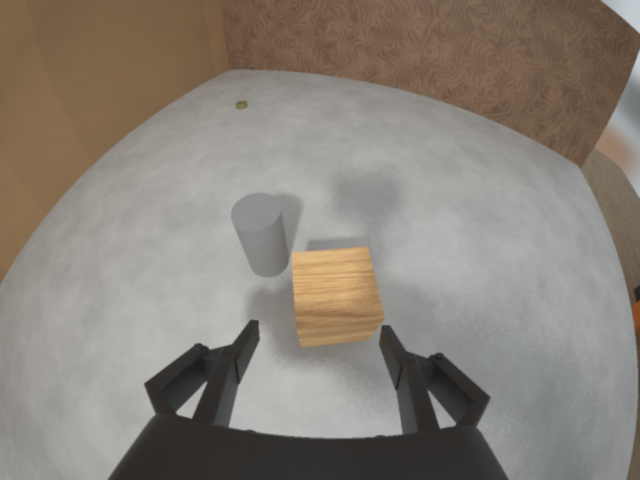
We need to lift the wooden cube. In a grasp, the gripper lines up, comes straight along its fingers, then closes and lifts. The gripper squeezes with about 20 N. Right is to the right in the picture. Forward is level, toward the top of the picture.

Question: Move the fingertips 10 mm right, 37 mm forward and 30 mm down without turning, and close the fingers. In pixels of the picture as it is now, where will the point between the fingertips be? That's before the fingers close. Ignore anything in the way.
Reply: [332, 297]

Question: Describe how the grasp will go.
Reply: It's held firmly, and lifts cleanly.

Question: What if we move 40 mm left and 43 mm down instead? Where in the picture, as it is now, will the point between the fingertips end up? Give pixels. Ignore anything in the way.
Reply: [265, 347]

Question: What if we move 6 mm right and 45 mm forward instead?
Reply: [328, 268]

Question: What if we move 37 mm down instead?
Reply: [319, 347]

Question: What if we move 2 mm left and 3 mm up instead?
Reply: [316, 333]

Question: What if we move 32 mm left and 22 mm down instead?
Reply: [271, 341]

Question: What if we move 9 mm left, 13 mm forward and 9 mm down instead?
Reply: [305, 319]

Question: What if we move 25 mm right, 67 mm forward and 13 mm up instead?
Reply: [357, 230]

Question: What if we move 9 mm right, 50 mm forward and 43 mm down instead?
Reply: [329, 288]
